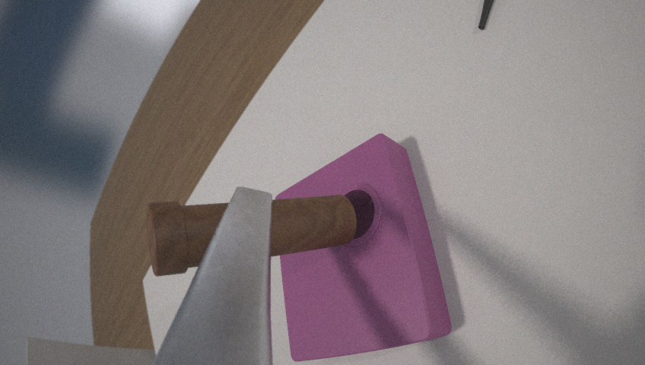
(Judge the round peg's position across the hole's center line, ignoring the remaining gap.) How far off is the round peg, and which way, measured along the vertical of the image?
4 mm toward the bottom
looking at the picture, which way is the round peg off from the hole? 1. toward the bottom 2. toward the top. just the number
1
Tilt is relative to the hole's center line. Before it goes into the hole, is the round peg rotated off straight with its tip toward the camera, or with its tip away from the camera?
It's rotated with its tip toward the camera.
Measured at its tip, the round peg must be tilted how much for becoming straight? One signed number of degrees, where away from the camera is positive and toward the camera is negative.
+10°
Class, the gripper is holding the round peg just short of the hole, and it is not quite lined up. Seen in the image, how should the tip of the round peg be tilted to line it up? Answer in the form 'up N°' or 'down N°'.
down 19°
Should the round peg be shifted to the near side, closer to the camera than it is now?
Yes
